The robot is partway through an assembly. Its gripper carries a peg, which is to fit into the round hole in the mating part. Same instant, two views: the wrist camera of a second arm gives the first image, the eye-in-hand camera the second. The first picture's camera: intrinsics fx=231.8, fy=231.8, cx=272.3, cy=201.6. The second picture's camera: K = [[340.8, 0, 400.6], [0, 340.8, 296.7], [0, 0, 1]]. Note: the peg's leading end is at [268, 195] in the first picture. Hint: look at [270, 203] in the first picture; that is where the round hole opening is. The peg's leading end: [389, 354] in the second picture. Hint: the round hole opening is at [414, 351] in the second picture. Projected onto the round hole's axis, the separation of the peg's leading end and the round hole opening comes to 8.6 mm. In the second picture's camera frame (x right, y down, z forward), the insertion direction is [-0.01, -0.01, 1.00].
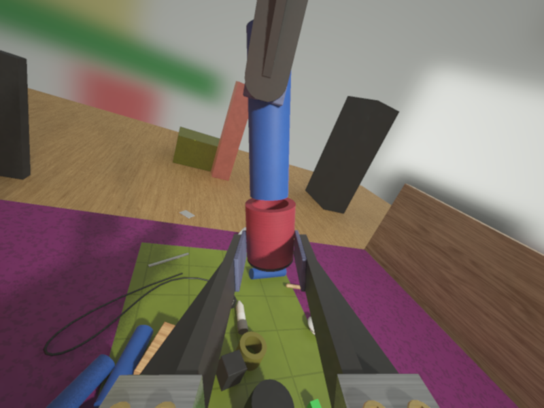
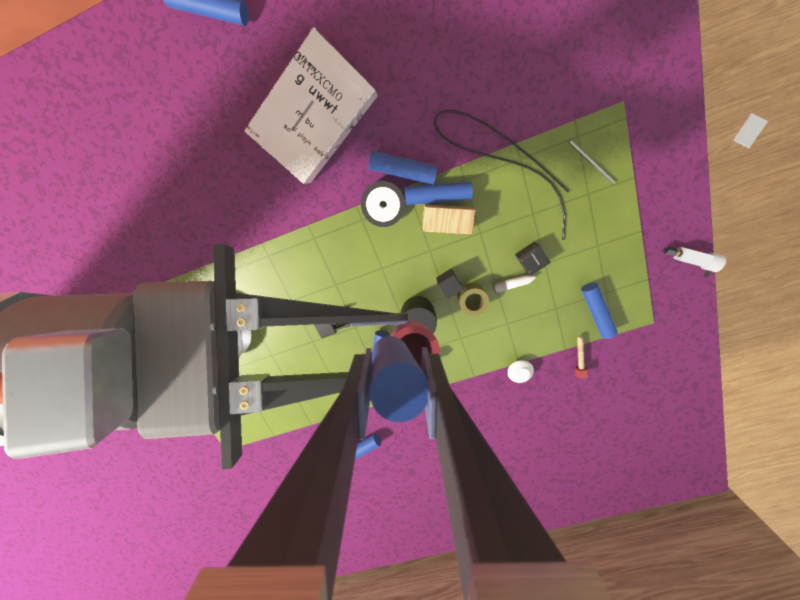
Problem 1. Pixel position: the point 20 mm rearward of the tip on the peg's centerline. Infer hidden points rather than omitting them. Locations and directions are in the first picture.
[269, 152]
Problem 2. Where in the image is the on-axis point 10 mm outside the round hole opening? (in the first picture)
[270, 185]
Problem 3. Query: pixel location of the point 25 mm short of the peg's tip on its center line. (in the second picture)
[392, 363]
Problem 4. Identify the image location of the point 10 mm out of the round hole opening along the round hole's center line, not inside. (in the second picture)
[415, 354]
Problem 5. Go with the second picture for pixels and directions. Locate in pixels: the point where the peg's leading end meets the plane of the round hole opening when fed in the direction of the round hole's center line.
[390, 351]
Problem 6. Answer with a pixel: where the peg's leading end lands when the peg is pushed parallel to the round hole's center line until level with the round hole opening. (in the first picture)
[268, 212]
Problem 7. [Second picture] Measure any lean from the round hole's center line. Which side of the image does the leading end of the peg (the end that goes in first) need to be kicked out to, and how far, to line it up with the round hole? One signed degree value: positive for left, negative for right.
-4°
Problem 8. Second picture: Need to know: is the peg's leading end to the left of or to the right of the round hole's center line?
left
